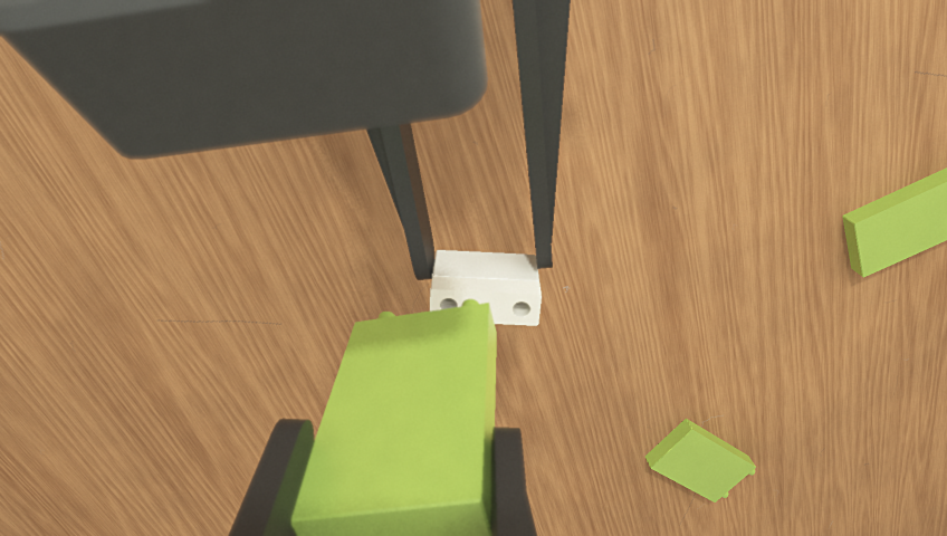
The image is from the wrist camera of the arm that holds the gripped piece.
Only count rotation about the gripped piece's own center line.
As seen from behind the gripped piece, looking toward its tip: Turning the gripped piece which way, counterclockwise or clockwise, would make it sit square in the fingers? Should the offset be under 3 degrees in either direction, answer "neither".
Clockwise

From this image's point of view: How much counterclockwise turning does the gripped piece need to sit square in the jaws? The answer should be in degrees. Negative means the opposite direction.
-14.2

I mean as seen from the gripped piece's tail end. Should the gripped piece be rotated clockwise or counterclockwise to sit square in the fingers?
Clockwise

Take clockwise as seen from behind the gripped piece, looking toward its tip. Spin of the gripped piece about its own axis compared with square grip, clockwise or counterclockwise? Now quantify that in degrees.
14.2 degrees counterclockwise

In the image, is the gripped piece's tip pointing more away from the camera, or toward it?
Away
